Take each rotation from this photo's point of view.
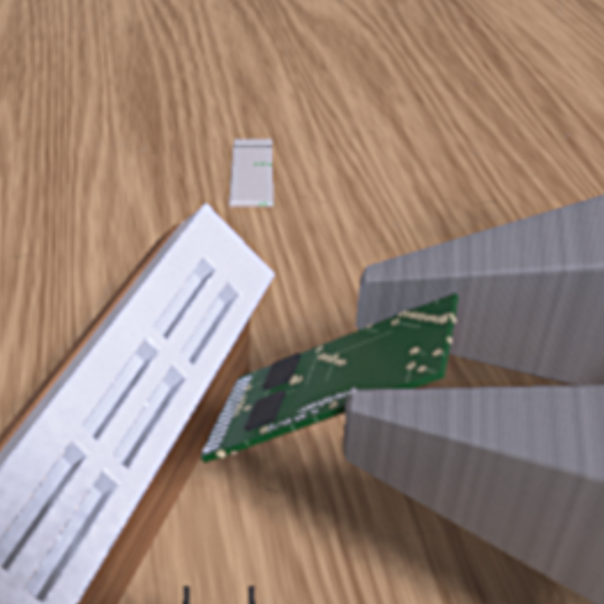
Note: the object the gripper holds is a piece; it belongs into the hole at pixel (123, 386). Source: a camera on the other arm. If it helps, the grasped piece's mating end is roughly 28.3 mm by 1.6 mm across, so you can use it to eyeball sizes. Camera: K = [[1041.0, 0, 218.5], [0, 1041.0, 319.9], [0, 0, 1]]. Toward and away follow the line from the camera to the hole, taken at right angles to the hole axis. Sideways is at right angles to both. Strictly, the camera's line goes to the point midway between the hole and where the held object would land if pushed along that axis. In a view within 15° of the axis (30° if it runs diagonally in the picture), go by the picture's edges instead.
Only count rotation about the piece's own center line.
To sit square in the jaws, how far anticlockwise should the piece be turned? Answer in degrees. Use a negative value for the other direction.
15
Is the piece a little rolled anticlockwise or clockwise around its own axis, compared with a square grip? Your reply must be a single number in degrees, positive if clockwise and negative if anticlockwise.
15
